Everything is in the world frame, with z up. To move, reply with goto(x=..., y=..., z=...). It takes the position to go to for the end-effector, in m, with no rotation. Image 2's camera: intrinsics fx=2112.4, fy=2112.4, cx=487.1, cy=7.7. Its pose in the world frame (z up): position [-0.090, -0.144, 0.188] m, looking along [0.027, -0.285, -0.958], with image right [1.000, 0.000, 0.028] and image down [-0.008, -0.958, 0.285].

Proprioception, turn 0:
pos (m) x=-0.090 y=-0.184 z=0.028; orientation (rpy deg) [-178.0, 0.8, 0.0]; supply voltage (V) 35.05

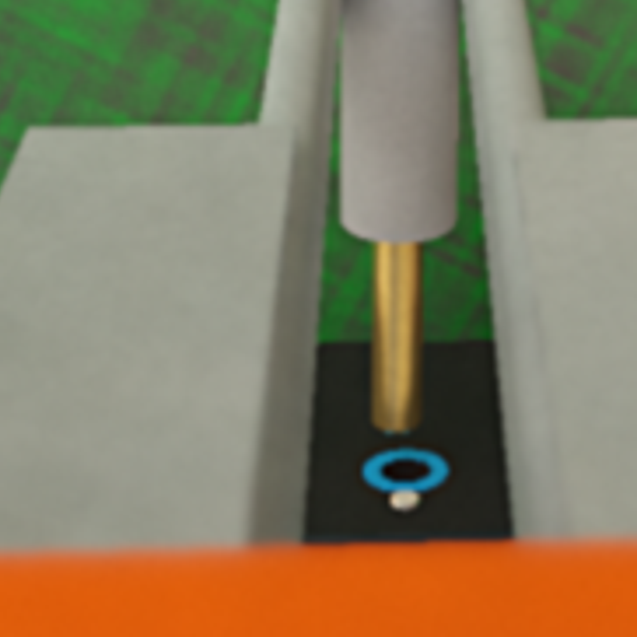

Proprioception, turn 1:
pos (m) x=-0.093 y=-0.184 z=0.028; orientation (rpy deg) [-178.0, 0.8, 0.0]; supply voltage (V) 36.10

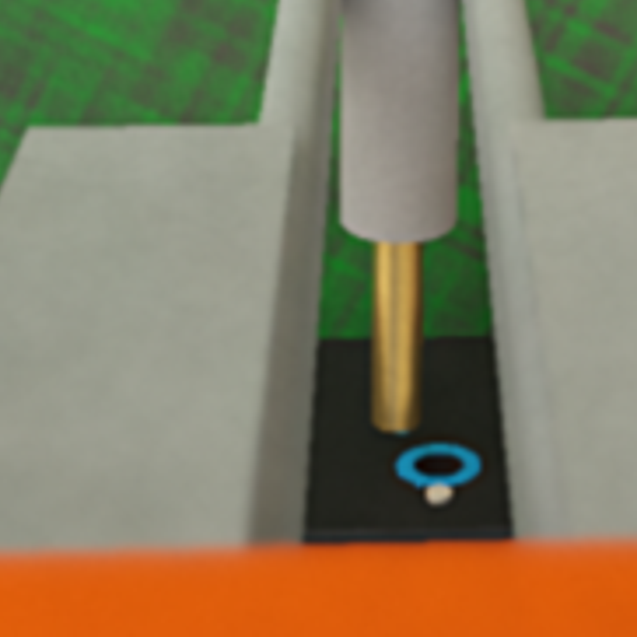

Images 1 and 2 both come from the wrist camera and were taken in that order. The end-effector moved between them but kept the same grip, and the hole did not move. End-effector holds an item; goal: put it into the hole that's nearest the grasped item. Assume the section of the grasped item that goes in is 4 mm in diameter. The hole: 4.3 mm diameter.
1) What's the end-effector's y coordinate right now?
-0.184
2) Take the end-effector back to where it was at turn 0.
goto(x=-0.090, y=-0.184, z=0.028)
